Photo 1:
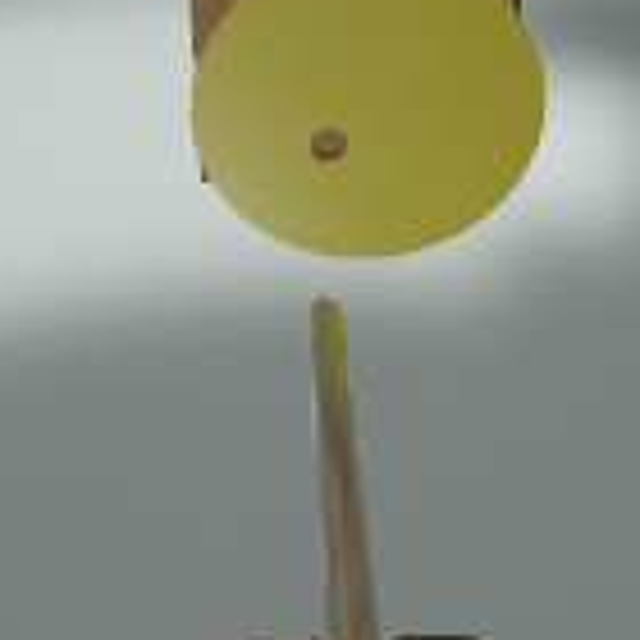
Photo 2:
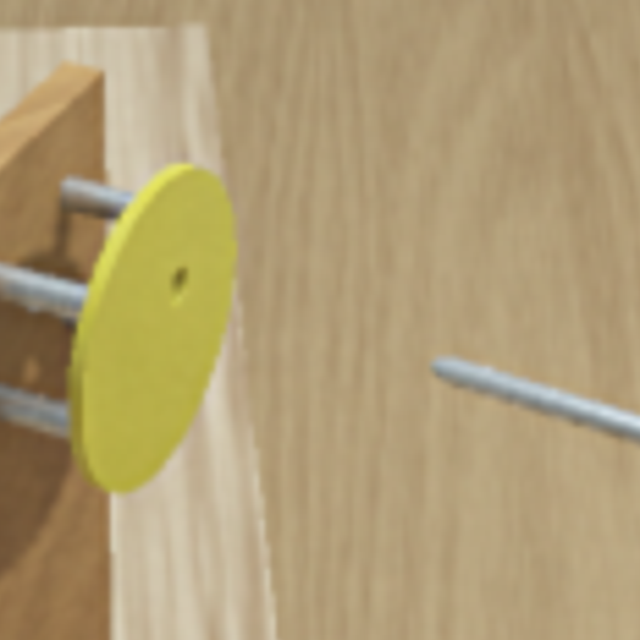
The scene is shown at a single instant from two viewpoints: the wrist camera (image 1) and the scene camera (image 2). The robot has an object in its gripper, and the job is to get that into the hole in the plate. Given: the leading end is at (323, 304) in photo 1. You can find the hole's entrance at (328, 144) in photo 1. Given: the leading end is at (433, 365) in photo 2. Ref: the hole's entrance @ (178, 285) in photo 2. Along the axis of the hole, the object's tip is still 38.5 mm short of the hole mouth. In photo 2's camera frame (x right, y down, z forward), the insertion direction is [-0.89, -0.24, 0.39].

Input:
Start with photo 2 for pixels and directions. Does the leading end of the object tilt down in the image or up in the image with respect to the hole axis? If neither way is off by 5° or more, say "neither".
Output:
neither

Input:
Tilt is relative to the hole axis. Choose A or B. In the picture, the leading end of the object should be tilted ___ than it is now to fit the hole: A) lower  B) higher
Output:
A

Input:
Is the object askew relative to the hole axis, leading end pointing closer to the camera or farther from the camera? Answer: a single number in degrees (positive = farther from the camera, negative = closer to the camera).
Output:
-2

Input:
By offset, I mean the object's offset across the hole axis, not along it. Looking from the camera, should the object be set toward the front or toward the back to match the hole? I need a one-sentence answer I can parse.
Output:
It should be set toward the front.

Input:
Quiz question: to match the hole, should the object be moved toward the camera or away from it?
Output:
Toward it
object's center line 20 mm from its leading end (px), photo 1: (335, 436)
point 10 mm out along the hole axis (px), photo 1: (332, 185)
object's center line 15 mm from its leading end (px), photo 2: (532, 397)
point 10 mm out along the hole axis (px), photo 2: (241, 302)
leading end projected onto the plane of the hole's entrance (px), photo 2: (187, 299)
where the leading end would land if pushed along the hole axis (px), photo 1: (307, 120)

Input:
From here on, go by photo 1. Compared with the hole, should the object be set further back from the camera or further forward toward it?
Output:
Further back
